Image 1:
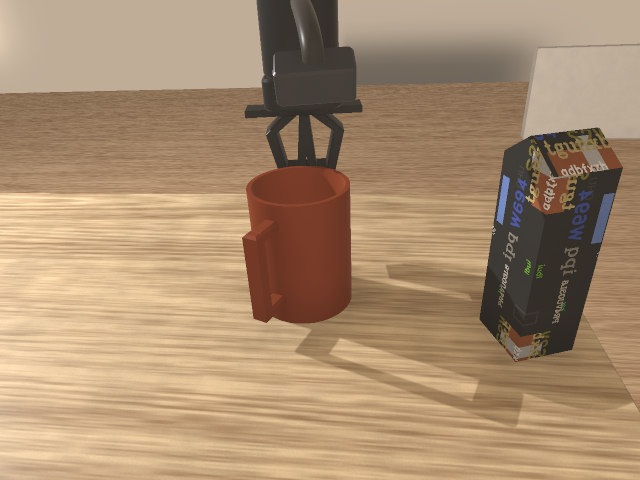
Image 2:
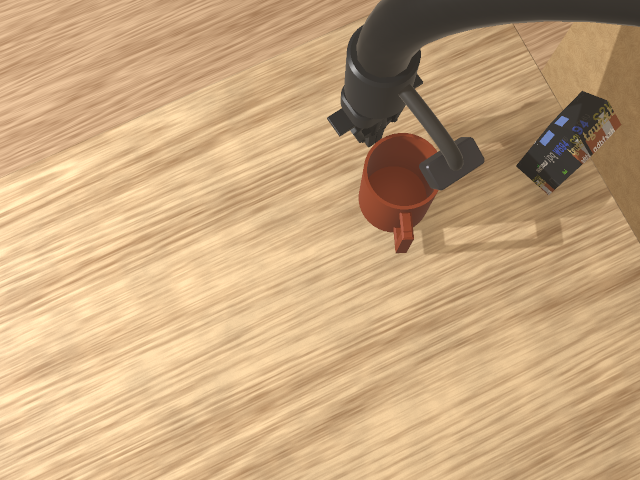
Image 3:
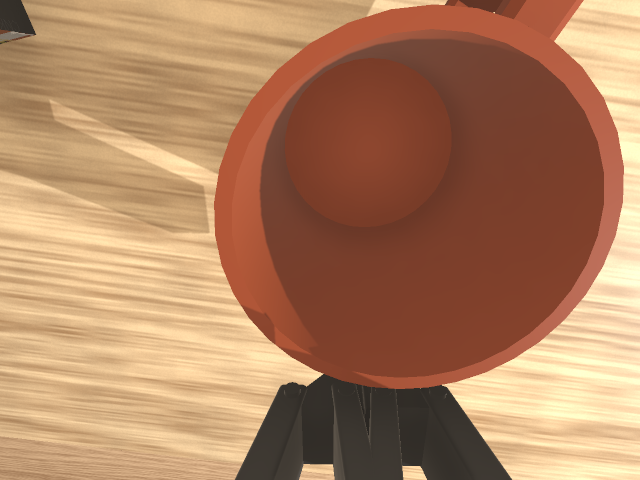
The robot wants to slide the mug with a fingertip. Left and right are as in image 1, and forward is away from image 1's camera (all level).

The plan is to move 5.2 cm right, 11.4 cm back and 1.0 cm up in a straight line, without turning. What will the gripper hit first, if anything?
The mug
